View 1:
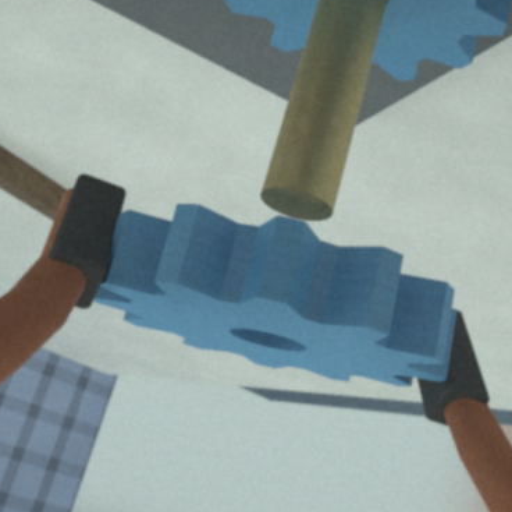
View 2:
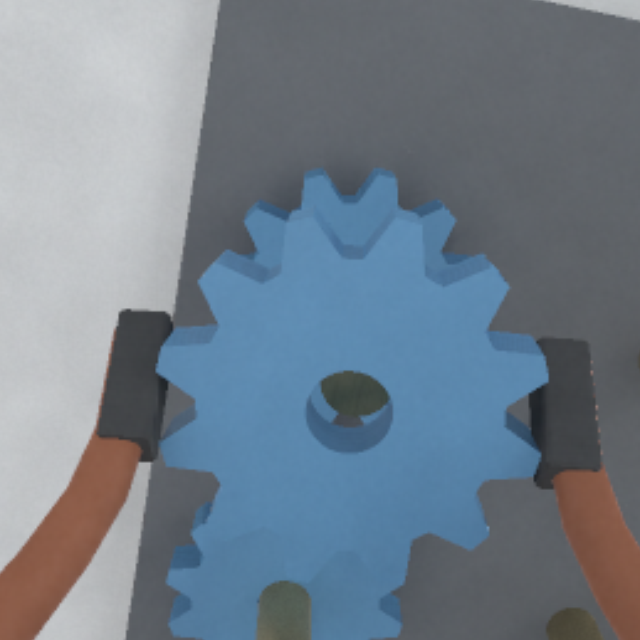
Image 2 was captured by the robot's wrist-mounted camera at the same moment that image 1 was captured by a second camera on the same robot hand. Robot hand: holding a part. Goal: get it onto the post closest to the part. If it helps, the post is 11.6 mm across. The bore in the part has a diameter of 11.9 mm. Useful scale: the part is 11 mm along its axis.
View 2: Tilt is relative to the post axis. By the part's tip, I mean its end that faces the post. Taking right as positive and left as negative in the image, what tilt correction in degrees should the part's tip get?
-2°
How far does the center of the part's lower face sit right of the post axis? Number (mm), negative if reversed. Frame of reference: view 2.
-1
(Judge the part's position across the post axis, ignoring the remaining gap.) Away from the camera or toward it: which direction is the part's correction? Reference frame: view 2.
Away from the camera.
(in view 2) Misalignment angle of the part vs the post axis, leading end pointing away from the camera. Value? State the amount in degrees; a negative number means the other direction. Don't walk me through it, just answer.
3
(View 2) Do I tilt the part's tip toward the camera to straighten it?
Yes.
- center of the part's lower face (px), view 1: [283, 273]
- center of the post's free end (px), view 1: [296, 204]
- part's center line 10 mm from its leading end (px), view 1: [269, 336]
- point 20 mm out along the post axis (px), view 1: [262, 327]
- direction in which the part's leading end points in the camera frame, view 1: [0.21, -0.91, 0.35]
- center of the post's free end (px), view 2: [357, 382]
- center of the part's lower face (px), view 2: [350, 389]
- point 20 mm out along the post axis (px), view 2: [363, 432]
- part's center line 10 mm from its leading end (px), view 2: [349, 411]
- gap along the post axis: 10 mm
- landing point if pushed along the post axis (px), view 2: [347, 366]
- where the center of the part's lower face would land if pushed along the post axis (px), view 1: [300, 213]
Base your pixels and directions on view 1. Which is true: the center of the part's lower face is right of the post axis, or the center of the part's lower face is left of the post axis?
right
